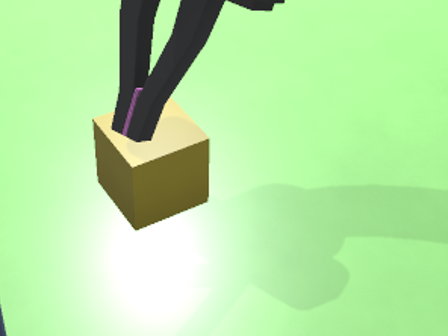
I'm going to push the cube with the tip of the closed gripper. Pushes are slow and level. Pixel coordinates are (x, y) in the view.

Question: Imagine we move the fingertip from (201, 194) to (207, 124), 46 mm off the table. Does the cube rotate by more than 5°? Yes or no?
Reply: Yes
